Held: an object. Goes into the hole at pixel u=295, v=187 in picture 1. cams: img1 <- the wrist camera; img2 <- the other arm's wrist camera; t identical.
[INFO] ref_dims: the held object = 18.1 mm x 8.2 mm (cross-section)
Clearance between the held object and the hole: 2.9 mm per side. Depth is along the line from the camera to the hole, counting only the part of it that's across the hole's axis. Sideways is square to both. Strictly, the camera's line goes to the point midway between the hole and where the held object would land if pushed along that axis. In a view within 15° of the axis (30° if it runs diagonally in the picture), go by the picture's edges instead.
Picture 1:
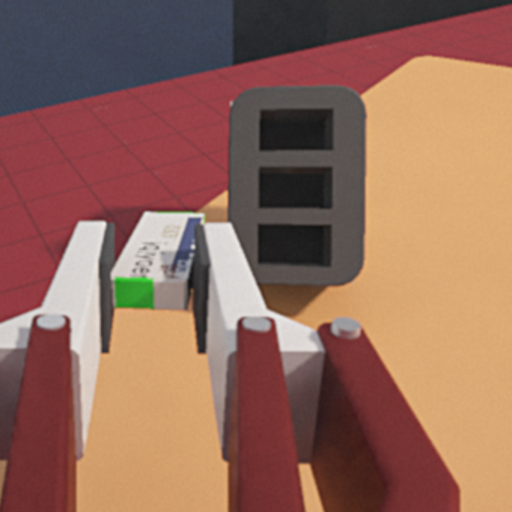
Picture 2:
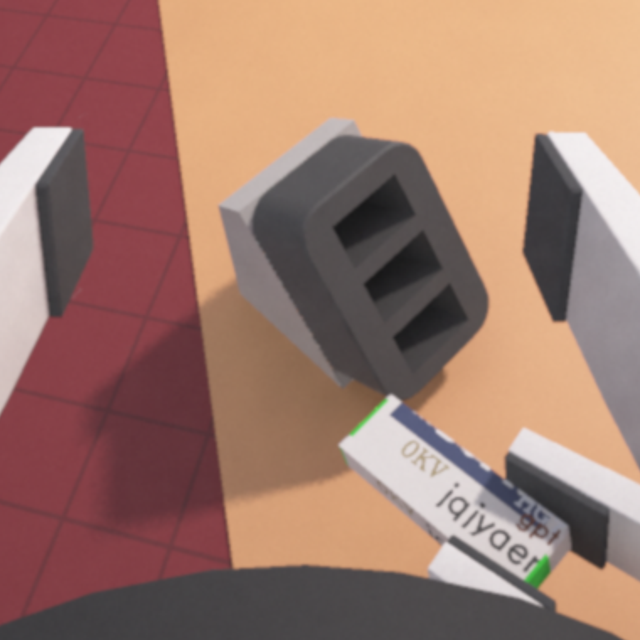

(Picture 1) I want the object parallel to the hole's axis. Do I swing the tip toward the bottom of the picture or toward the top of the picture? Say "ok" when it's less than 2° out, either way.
Down
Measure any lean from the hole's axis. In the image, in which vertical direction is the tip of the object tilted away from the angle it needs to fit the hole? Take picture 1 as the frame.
Up
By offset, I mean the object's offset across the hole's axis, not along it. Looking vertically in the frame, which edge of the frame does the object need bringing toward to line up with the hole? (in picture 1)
The top edge
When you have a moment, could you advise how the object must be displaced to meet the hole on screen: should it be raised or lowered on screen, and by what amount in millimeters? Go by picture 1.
Raised, 12.6 mm
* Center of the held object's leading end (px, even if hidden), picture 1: x=174, y=225
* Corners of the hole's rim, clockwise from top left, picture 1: x=258, y=166, x=332, y=166, x=332, y=209, x=258, y=208
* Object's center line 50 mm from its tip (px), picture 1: x=149, y=289
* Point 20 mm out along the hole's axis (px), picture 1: x=299, y=182
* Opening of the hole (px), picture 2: x=404, y=276
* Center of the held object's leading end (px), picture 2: x=367, y=427
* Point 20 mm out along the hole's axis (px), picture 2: x=453, y=292
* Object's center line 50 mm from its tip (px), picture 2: x=534, y=561
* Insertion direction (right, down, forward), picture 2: [-0.53, -0.07, 0.84]
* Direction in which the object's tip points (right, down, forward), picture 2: [-0.65, -0.34, 0.69]
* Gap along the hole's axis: 17.6 mm
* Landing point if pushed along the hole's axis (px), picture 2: x=327, y=404
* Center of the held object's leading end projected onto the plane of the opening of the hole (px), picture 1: x=181, y=225
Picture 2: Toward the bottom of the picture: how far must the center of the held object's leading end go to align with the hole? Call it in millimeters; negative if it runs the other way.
-39.1
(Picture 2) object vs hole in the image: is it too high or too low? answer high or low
low
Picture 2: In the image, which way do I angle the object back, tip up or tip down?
Tip down
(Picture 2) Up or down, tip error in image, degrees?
Up 9.3°
